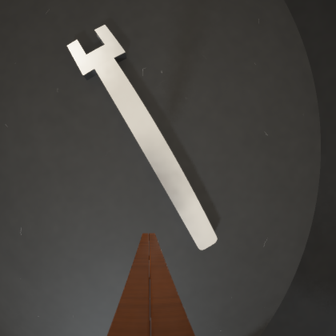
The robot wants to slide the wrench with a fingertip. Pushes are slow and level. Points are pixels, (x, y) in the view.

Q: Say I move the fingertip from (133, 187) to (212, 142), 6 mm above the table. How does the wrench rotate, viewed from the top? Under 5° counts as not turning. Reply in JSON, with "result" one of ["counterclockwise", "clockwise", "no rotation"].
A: {"result": "counterclockwise"}
